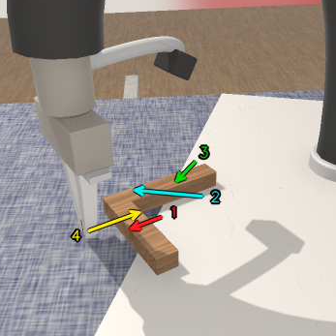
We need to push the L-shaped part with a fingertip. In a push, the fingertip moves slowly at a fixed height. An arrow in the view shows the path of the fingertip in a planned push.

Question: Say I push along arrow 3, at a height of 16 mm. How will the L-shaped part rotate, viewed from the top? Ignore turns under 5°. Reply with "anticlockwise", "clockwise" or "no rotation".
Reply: clockwise
